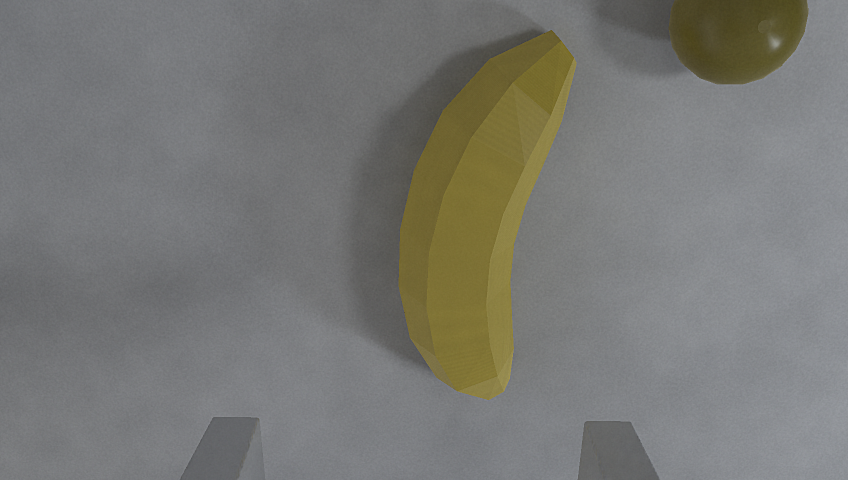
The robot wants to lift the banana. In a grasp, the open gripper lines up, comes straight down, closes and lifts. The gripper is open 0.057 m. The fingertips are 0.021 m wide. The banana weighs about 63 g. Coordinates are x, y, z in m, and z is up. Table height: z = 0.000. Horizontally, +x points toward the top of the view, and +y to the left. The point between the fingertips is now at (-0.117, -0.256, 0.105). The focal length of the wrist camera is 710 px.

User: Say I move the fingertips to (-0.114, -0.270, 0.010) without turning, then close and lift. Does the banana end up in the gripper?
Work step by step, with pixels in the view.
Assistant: Open fingertips: (378, 246) and (566, 248)
Their height above the table: 0.010 m
Way in: clear.
The fingers overlap it by 0.019 m from their tips.
Width at the pads: 0.033 m
Once gripped, the pads press on it about 5° from head-on.
Weight: about 63 g
Center of mass: (473, 236), 0.006 m horizontally from the middle of where it's gripped
The pads can hold that.
Answer: Yes.

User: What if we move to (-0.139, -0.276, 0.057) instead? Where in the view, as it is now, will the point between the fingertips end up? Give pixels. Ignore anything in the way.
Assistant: (501, 409)

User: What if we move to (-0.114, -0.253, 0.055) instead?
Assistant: (413, 318)

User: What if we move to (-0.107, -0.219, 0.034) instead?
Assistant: (286, 257)
